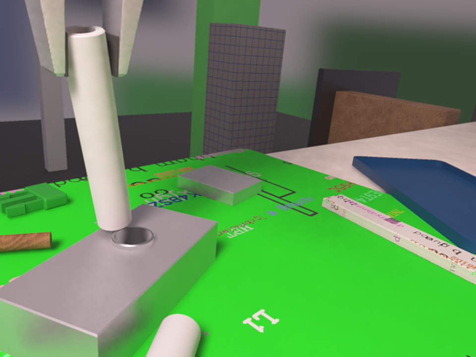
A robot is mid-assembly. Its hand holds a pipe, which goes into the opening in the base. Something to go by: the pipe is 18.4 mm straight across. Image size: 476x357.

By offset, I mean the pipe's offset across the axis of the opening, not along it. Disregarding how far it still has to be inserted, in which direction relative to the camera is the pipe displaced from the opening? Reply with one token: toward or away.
away
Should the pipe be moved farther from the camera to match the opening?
No
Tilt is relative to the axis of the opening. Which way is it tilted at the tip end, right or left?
right
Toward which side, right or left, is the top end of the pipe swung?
left
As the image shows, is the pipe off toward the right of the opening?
No
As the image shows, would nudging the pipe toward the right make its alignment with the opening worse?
No
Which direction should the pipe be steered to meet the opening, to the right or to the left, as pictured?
It should be steered to the right.
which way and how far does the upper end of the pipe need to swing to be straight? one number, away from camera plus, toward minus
+13°
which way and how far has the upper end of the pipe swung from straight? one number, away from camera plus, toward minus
-13°
